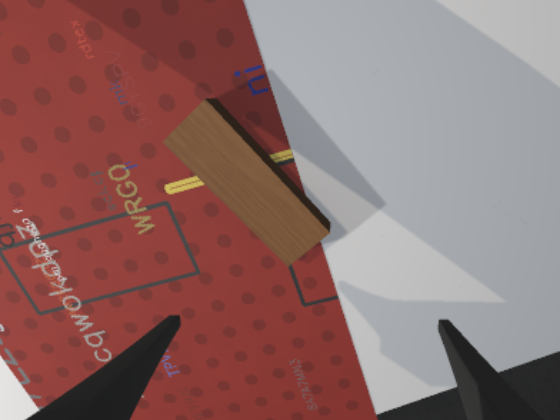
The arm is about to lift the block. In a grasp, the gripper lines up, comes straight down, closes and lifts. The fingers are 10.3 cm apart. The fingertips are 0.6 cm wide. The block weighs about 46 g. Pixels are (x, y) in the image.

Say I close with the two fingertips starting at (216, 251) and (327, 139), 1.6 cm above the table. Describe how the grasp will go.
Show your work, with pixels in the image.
Way in: clear.
The fingers overlap it by 0.4 cm from their tips.
Width at the pads: 3.5 cm
Once gripped, the pads press on it head-on.
Weight: about 46 g
Center of mass: (253, 185), 1.2 cm horizontally from the middle of where it's gripped
The pads can hold that.
Answer: It's held firmly, and lifts cleanly.
